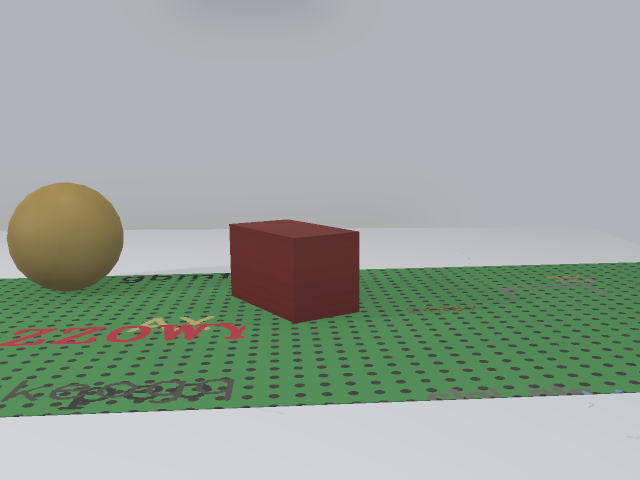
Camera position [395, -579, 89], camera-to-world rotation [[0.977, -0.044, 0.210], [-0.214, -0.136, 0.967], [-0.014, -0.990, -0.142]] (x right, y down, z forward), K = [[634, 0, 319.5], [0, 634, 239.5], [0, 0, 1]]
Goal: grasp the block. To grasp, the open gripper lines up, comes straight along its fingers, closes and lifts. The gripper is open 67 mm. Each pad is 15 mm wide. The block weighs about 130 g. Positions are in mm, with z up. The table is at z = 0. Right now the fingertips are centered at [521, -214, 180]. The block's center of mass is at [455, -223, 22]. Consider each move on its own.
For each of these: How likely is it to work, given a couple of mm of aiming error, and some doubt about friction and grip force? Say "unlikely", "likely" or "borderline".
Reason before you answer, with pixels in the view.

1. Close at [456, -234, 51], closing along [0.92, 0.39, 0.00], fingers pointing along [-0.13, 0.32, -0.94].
Open fingertips: [243, 223] and [344, 214]
Their height above the table: 51 mm
Way in: clear.
Between the pads: nothing. They close 4 mm short of it.
Answer: unlikely

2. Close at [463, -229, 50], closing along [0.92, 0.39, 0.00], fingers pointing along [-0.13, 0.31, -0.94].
Open fingertips: [255, 223] and [353, 214]
Their height above the table: 50 mm
Way in: clear.
Between the pads: nothing. They close 3 mm short of it.
Answer: unlikely

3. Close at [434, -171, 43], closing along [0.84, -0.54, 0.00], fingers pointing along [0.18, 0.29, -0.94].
Open fingertips: [199, 220] and [293, 223]
Their height above the table: 43 mm
Way in: a finger hits the block at [288, 223].
Answer: unlikely

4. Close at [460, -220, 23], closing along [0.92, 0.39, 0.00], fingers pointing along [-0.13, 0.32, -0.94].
Open fingertips: [249, 269] and [345, 256]
Their height above the table: 23 mm
Way in: clear.
The fingers overlap it by 25 mm from their tips.
Width at the pads: 41 mm
Once gripped, the pads press on it head-on.
Weight: about 130 g
Center of mass: [291, 265]
The pads can hold that.
Answer: likely

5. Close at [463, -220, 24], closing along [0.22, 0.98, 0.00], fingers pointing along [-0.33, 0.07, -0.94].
Open fingertips: [303, 273] and [306, 252]
Their height above the table: 24 mm
Way in: a finger hits the block at [331, 234].
Answer: unlikely
